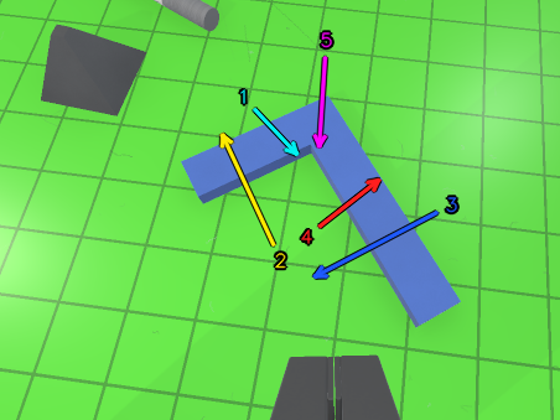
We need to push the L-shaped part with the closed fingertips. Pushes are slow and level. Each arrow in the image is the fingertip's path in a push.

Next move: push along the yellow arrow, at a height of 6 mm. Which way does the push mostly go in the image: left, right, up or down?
up

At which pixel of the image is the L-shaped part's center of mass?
(328, 187)

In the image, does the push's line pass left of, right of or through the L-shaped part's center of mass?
Left of it

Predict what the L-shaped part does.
It slides, and turns clockwise by about 20° (seen from above).
